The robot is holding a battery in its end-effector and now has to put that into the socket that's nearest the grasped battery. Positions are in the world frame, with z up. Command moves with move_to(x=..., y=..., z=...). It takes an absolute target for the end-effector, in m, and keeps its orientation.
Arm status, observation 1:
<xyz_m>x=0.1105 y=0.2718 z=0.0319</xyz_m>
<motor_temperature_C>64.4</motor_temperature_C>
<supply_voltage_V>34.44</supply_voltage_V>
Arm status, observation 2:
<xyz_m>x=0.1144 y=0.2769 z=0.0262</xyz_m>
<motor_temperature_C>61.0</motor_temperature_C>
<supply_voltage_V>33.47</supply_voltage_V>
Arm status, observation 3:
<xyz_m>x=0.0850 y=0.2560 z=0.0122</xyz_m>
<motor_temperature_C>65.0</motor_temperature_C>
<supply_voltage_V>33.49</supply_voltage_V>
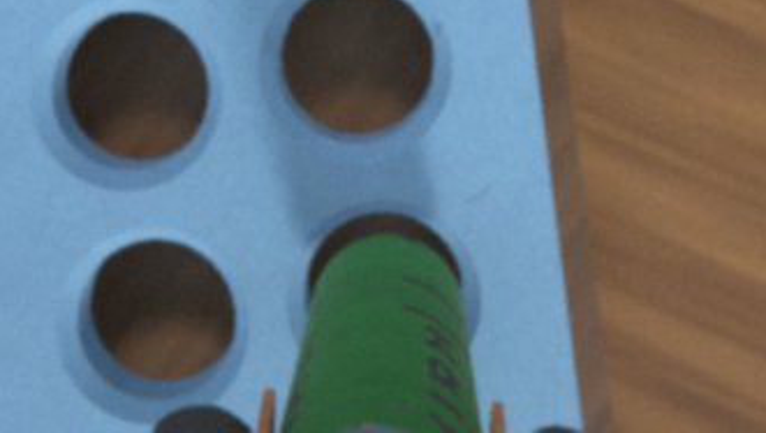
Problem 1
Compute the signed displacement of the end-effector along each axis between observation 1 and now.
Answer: x=-0.0255 y=-0.0158 z=-0.0197
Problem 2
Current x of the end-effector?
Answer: 0.0850
